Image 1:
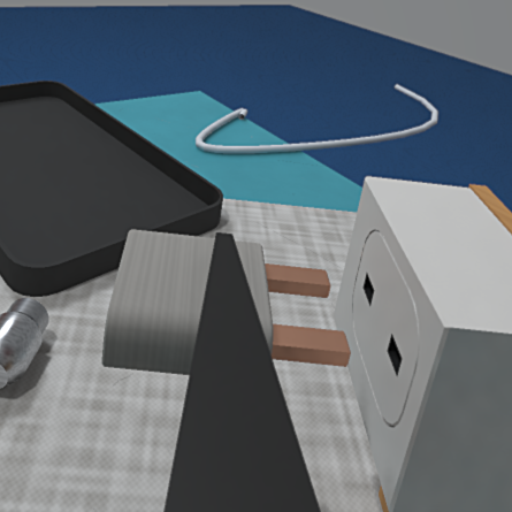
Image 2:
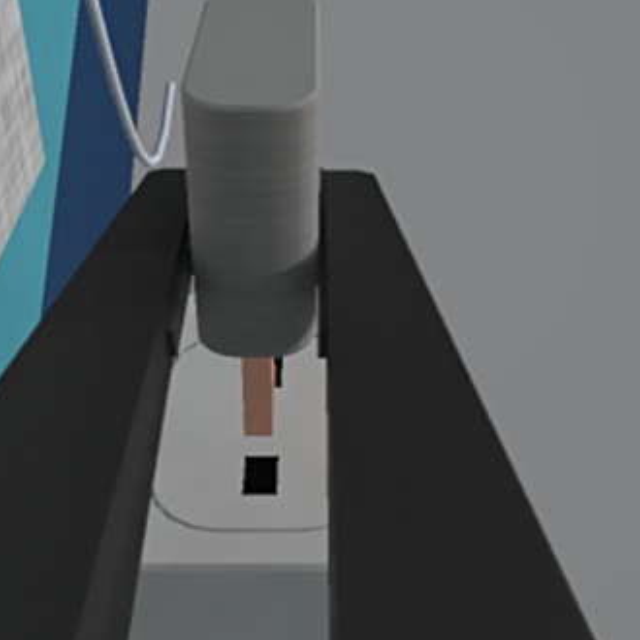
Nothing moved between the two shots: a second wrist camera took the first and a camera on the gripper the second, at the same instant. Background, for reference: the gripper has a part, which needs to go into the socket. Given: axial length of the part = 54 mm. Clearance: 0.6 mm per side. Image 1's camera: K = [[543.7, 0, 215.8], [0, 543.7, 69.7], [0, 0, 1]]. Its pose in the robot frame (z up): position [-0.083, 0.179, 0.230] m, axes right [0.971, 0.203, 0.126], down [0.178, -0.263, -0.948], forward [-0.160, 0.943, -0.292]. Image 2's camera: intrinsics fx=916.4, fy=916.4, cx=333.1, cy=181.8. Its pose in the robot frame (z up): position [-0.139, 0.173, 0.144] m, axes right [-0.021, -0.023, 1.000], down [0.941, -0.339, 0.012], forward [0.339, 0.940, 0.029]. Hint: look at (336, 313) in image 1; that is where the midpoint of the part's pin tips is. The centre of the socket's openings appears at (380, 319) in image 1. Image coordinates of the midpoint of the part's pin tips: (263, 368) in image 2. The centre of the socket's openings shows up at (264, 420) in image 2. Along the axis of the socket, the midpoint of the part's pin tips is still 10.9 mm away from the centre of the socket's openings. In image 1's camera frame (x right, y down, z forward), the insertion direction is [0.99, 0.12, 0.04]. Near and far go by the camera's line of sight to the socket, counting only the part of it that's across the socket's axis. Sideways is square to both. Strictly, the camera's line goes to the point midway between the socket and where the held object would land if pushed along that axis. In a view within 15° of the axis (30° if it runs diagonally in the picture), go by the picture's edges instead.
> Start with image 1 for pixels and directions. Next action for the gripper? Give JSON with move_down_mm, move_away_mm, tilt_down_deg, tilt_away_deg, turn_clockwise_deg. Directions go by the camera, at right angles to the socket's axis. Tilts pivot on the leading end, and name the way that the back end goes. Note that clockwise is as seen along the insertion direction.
{"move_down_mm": 0.2, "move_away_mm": -0.2, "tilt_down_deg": 0, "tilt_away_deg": 0, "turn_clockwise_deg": 0}
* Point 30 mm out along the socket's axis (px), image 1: (260, 306)
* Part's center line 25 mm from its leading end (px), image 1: (236, 303)
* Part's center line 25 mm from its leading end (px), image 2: (260, 234)
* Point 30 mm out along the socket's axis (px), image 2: (261, 269)
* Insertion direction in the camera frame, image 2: [-0.03, 0.85, 0.52]
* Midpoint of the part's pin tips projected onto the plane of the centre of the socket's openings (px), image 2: (264, 419)
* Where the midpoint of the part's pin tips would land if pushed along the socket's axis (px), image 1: (380, 318)

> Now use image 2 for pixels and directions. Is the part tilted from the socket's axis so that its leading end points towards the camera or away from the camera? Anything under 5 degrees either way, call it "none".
none
